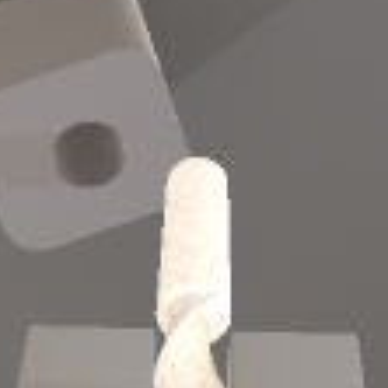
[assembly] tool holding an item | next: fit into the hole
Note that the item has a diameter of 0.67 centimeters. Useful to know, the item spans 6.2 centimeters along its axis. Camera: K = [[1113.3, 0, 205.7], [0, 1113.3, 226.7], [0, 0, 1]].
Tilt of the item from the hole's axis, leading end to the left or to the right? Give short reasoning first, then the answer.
Leading end at (197, 182)
30 mm back along its center line: (193, 331)
If it were straight, that would be at (255, 350)
The difference has a component of 55.9 px to the left
At about 11.4 px/mm, that's 55.9 / 11.4 = 4.9 mm
Its back end leans asin(4.9 / 30) = 9° that way, so its leading end points to the right
=> right

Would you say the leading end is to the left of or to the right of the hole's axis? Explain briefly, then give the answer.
Leading end at (197, 182), hole at (89, 155)
Gap along the axis ≈ 8.5 mm
Pushed straight in, it lands at (184, 146)
Its miss has a component of 94.7 px to the right
Scale that way ≈ 8.6 px/mm
Offset = 94.7 / 8.6 = 11.0 mm
=> right

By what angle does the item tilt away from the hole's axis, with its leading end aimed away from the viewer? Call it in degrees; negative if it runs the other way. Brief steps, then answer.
If it were straight, the item would be seen about 32° from end-on
It's seen about 26° from end-on
Its back end leans 32 - 26 = 6° toward the viewer, so its leading end points away from the viewer
=> +6
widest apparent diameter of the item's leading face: 48 px
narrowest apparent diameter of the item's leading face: 43 px
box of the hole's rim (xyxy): [51, 121, 126, 187]
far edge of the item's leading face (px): (202, 203)
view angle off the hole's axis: 29 deg
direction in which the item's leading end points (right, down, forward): [0.01, -0.47, 0.88]
